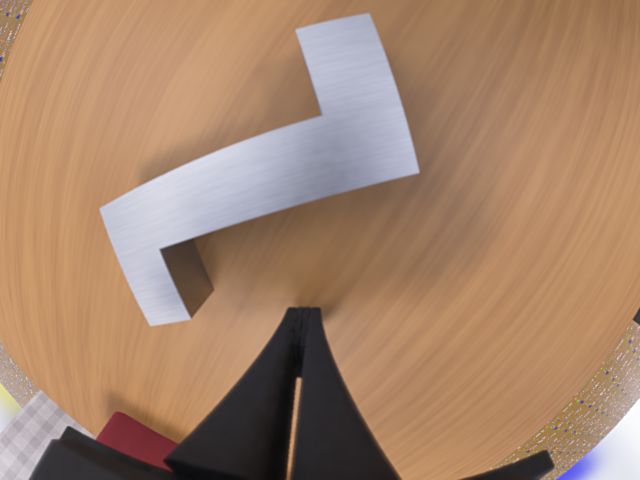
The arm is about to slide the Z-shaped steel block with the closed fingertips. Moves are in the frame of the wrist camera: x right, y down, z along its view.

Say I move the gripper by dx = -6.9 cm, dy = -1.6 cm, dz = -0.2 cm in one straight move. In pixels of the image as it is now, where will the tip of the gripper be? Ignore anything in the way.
[141, 277]

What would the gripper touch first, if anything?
The Z-shaped steel block

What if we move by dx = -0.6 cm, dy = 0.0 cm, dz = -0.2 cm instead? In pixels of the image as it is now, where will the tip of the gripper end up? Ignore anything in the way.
[288, 325]

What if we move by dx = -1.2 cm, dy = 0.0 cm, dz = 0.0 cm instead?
[274, 323]
